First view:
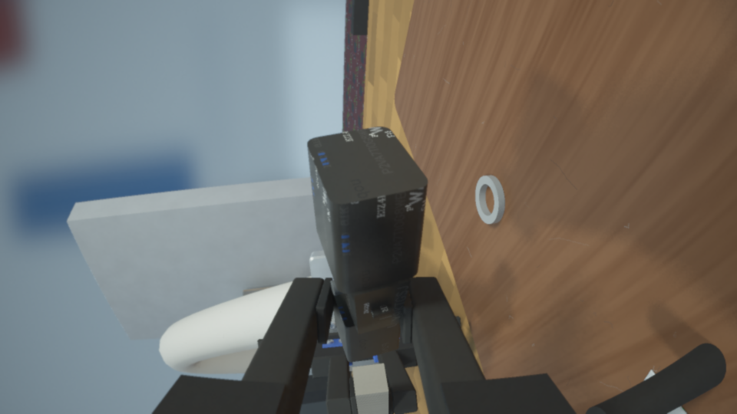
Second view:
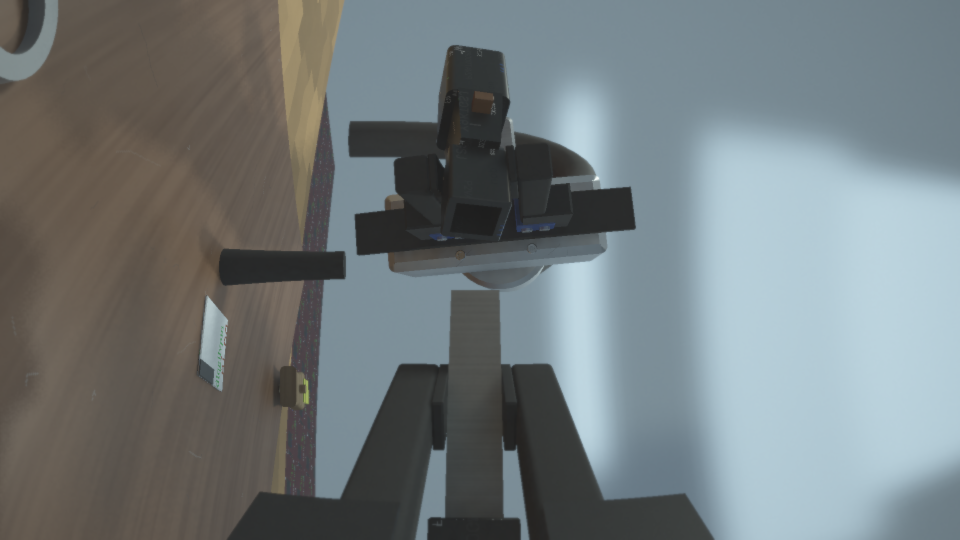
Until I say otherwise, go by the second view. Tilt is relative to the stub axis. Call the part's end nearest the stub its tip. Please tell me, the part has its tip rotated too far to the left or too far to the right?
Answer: Too far to the right.
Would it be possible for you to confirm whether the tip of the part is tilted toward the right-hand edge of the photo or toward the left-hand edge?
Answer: It is tilted toward the right-hand edge.
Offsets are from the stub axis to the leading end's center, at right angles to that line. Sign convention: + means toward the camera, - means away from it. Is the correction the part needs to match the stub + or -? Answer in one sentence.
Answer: The correction is -.
